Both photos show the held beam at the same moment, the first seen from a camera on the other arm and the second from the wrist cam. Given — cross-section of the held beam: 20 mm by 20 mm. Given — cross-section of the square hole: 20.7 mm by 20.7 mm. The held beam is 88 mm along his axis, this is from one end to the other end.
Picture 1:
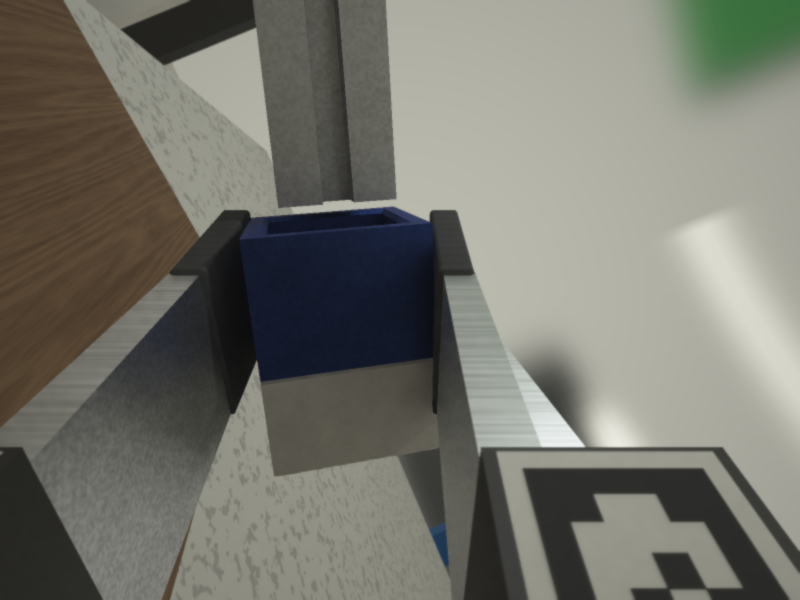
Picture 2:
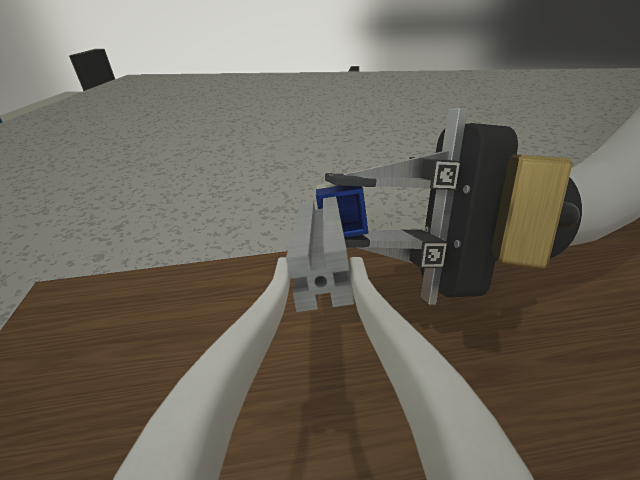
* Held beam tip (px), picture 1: [333, 199]
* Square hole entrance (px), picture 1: [330, 219]
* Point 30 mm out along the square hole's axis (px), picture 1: [311, 16]
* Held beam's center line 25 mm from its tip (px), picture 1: [320, 52]
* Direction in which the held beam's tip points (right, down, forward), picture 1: [0.05, 0.96, 0.28]
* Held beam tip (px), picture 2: [321, 216]
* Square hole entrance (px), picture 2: [342, 215]
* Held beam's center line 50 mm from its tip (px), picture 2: [320, 244]
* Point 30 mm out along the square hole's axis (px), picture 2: [346, 229]
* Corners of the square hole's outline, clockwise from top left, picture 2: [322, 200], [358, 194], [362, 229], [327, 234]
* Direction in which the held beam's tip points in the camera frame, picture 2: [0.00, -0.31, 0.95]
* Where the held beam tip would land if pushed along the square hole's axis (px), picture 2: [321, 215]
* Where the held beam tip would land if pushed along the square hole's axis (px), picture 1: [334, 211]
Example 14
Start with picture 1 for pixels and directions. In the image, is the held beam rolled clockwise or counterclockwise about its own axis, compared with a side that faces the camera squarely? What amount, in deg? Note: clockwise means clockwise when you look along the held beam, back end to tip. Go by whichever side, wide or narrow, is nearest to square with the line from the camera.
Counterclockwise, 5 degrees
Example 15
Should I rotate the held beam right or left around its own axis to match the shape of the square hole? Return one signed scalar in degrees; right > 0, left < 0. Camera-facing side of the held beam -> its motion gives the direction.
0
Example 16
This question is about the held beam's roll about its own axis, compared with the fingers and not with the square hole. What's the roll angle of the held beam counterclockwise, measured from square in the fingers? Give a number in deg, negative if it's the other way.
9
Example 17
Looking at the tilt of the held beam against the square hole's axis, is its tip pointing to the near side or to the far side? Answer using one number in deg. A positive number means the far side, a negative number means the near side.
0
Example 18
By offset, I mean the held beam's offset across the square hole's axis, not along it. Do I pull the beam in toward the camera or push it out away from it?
Pull it in toward the camera, 12.4 mm.
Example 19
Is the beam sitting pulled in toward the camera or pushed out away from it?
Pushed out away from the camera, 12.4 mm.
